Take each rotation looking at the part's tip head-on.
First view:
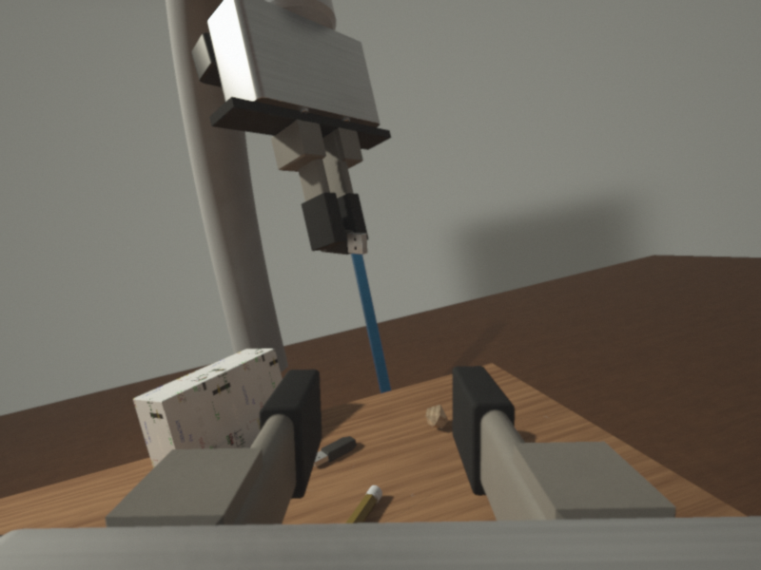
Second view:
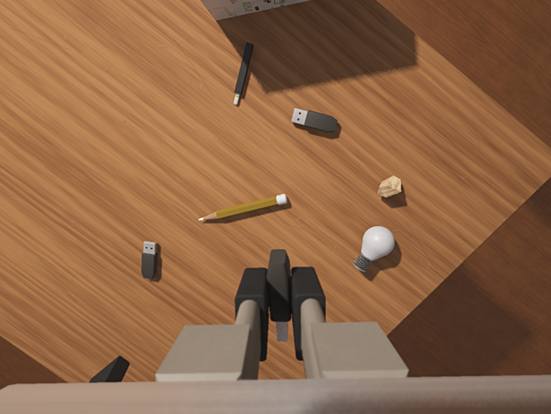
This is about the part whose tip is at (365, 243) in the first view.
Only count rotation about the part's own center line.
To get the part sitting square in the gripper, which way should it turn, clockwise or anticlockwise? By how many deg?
5 deg clockwise
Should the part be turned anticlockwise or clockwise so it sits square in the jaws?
Clockwise
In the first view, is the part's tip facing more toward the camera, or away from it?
Toward
